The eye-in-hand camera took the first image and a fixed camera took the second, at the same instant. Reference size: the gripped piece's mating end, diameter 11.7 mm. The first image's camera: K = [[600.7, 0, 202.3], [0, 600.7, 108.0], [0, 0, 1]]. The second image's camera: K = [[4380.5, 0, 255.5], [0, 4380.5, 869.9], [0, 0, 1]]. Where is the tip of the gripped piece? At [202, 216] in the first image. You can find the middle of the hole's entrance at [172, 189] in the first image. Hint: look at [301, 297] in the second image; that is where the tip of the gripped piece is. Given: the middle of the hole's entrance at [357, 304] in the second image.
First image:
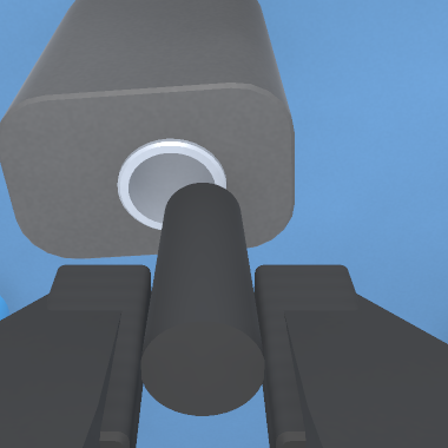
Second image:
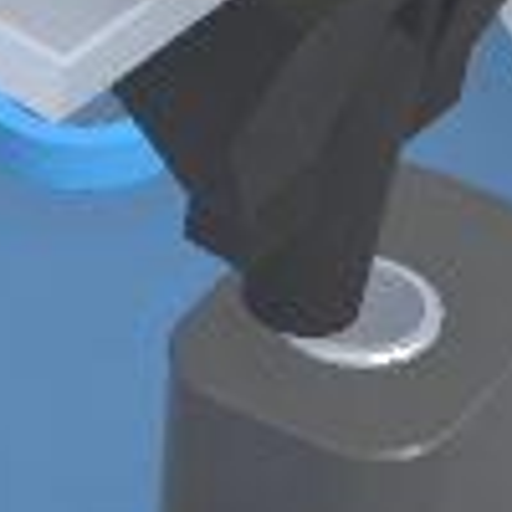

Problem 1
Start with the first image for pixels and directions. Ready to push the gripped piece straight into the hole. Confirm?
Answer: No. Tilt the gripped piece's back end 5° away from the viewer, pivoting on its tip. Shift the gripped piece 0.004 m to the left and 0.003 m toward the viewer. Then slide it straight in.
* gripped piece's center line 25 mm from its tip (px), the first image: [202, 349]
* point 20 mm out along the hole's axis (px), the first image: [164, 294]
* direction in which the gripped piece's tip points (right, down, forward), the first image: [0.00, -0.38, 0.92]
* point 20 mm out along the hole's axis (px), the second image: [376, 122]
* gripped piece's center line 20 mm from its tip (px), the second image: [336, 123]
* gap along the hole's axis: 0.002 m
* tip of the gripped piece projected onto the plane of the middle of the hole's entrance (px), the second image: [299, 312]
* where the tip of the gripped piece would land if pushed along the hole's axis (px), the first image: [202, 208]
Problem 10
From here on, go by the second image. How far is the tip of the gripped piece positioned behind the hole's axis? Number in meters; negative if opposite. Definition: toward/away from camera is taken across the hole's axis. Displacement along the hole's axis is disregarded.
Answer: -0.002
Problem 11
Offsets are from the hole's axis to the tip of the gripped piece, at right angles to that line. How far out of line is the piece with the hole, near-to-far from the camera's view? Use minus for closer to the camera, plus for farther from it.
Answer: -2 mm
